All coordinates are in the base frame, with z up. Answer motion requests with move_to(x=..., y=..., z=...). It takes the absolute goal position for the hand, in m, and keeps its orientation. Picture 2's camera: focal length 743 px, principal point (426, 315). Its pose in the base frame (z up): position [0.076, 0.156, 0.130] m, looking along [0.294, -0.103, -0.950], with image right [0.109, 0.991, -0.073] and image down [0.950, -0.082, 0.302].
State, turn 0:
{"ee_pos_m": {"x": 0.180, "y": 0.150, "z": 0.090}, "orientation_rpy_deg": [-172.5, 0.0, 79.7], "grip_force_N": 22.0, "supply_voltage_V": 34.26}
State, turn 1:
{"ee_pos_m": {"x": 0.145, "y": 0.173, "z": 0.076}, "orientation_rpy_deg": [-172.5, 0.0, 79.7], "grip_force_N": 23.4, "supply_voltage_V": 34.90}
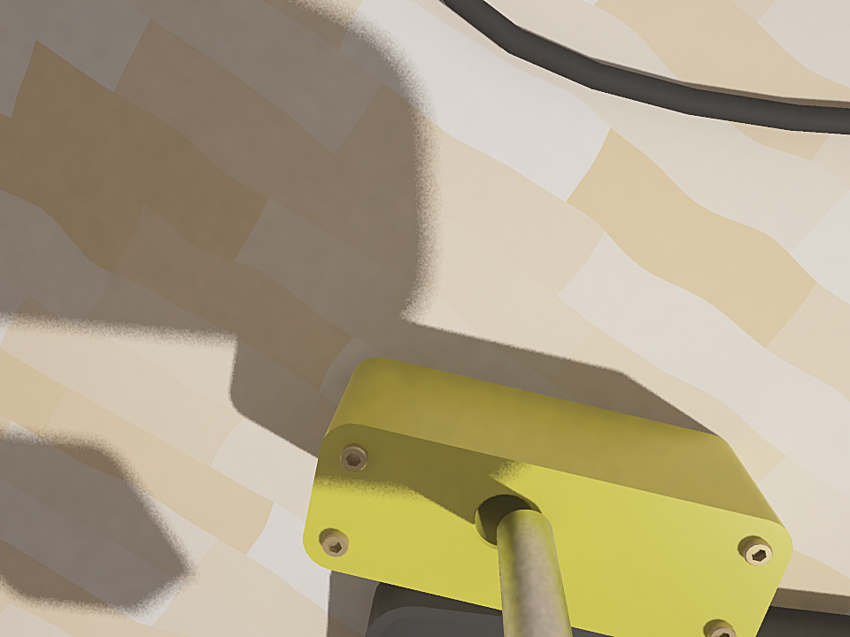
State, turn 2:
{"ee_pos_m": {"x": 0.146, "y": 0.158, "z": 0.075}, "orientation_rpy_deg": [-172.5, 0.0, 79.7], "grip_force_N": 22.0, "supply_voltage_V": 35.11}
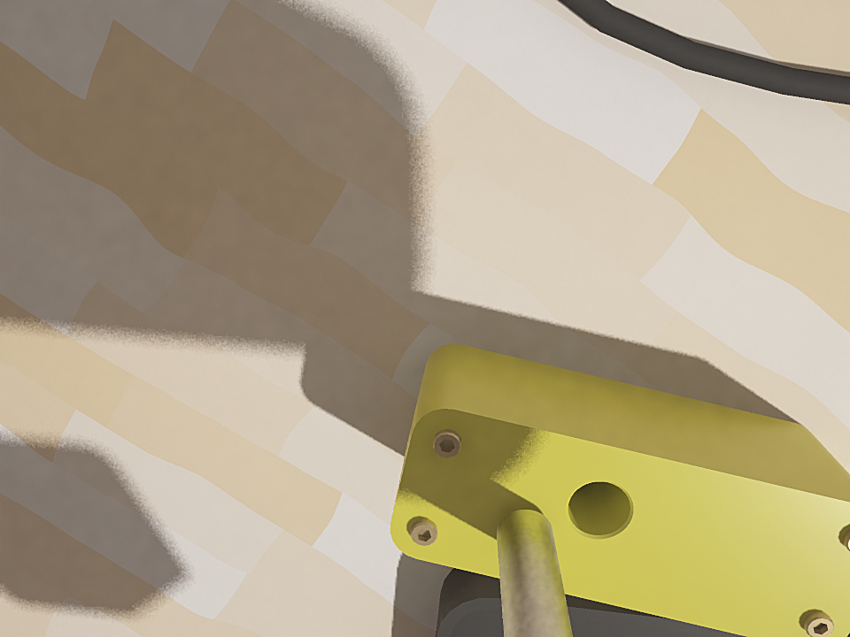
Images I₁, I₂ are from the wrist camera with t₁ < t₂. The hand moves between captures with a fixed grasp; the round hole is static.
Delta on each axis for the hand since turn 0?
{"x": -0.034, "y": 0.008, "z": -0.015}
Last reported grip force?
22.0 N
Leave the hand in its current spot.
move_to(x=0.146, y=0.158, z=0.075)
